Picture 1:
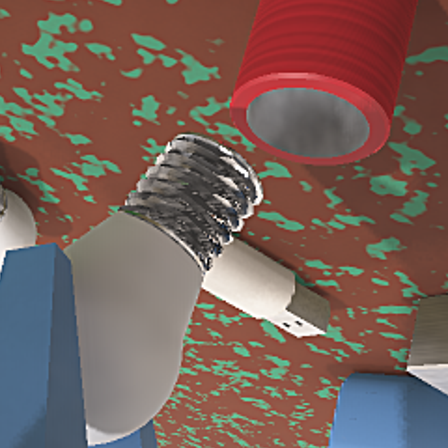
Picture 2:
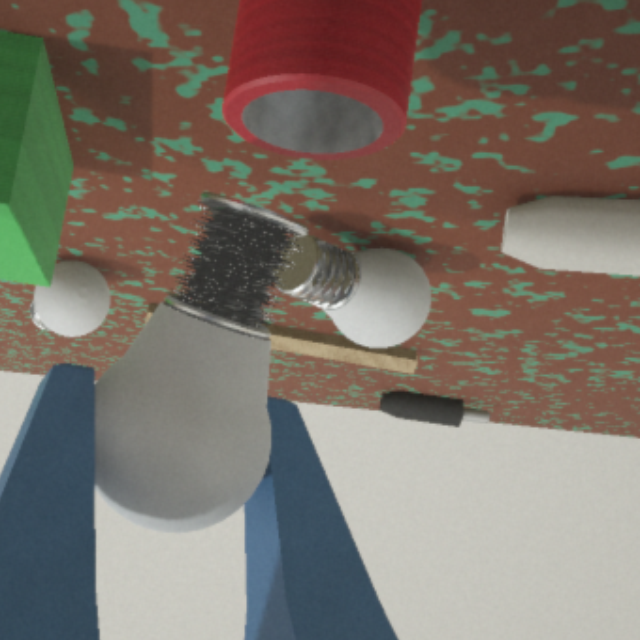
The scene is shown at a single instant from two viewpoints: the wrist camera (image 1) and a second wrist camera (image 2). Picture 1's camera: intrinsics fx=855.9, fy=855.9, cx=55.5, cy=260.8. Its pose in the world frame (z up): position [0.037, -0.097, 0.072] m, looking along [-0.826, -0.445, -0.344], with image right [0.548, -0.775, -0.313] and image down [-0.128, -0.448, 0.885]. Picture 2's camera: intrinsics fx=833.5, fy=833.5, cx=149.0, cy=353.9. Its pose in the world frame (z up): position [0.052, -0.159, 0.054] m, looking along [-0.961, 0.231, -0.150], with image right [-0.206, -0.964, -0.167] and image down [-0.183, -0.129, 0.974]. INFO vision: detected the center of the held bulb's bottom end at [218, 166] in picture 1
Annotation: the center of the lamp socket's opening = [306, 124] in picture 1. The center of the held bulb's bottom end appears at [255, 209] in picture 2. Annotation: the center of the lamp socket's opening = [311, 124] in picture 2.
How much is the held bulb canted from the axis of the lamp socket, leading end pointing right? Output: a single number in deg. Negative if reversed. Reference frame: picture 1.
+19.0

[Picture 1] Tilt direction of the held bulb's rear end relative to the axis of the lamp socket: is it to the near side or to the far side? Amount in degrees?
2.4 degrees to the far side

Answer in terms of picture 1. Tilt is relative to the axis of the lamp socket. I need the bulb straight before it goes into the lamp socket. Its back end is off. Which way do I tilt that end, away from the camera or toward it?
Toward the camera.

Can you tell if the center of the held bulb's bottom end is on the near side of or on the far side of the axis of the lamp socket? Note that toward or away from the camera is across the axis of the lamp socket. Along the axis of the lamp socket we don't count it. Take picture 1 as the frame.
far side

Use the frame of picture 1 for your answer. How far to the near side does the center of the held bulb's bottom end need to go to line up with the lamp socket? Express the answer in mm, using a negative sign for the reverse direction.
+1.8

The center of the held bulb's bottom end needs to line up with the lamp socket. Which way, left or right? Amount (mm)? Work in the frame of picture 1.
7.8 mm right

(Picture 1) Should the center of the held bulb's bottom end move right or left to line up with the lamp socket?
right
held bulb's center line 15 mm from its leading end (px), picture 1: [139, 271]
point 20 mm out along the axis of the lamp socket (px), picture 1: [263, 290]
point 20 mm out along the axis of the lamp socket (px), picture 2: [280, 331]
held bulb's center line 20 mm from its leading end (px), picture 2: [190, 392]
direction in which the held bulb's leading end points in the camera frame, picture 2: [0.32, -0.94, -0.14]
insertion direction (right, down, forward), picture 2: [0.17, -0.97, 0.15]
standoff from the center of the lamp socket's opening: 6.5 mm
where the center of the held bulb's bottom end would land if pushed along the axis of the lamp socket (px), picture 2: [265, 149]
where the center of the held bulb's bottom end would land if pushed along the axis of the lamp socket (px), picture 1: [233, 117]

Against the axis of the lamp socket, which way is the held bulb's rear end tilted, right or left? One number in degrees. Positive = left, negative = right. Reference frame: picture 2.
+11.3

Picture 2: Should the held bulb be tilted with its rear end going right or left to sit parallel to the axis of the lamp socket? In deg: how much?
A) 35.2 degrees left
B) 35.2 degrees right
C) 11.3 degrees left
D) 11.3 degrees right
D
